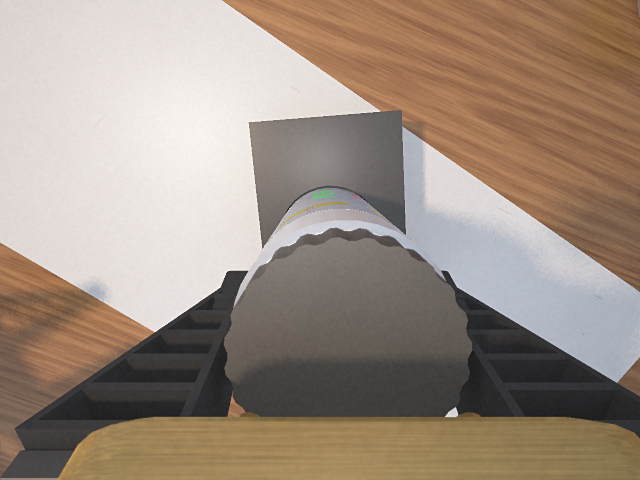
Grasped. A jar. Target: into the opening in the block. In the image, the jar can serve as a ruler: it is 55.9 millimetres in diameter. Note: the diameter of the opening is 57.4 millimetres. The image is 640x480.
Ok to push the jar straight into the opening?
Yes. It's lined up and straight, so slide it straight in.

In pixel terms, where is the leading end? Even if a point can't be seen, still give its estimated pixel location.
(330, 238)

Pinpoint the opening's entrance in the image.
(330, 236)

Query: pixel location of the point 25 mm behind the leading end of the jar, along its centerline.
(332, 248)

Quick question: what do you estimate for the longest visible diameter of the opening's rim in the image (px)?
100

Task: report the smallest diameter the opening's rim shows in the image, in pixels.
98

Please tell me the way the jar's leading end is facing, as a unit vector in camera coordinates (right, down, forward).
[0.00, -0.19, 0.98]

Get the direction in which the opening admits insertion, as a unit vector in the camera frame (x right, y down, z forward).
[0.00, -0.20, 0.98]

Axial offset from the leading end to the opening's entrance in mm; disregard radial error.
Unclear when looking along the axis: about 1 to 25 mm. A look from the side would help.

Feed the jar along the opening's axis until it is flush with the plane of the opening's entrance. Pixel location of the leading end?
(330, 235)

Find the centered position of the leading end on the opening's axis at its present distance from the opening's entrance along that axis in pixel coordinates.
(330, 239)

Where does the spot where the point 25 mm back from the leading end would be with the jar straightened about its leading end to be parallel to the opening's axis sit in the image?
(331, 248)
